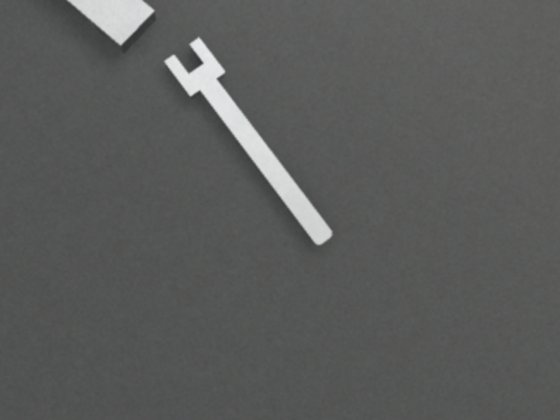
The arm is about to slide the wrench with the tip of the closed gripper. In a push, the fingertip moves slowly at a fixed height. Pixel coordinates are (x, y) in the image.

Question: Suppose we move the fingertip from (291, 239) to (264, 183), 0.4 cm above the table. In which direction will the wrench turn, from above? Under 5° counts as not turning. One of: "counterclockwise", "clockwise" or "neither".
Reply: neither
